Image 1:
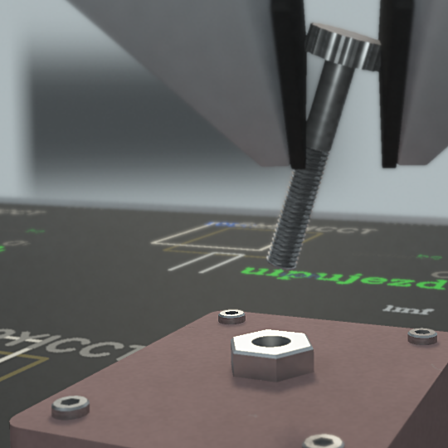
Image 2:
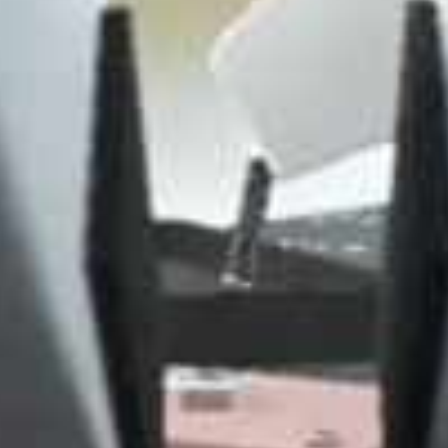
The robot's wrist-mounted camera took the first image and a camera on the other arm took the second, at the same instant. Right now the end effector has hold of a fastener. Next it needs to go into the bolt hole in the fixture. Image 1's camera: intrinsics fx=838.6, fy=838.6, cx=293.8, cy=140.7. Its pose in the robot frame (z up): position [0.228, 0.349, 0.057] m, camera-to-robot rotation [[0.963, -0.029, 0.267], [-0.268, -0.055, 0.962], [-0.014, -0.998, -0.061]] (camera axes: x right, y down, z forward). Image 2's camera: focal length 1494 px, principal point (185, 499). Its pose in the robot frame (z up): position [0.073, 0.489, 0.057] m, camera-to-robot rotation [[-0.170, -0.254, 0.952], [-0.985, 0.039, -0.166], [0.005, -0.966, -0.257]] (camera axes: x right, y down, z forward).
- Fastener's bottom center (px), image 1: (280, 263)
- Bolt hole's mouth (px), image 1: (271, 341)
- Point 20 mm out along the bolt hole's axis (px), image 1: (268, 190)
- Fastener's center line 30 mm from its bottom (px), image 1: (349, 34)
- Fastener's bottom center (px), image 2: (237, 286)
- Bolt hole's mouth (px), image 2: (204, 376)
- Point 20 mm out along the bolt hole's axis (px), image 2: (206, 213)
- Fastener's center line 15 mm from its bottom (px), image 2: (261, 167)
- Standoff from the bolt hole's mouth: 11.1 mm
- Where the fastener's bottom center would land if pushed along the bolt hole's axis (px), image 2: (236, 374)
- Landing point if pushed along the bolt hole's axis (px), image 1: (282, 350)
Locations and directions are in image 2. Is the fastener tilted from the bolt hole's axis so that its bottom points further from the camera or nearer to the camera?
Nearer
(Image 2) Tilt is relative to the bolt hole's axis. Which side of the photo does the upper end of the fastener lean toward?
The right.
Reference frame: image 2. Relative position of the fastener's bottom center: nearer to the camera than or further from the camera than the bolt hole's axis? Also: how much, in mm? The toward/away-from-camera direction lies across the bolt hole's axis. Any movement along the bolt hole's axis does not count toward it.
Further, 1.2 mm
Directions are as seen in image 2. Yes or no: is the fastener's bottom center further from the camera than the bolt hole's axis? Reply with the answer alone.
Yes
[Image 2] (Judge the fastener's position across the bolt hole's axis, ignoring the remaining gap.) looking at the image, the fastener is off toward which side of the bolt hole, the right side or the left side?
the right side
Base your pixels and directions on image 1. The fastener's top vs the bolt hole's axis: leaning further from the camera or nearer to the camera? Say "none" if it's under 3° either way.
Nearer
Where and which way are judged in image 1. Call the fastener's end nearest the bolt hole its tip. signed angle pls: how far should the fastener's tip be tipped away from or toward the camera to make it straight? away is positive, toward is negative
-10°
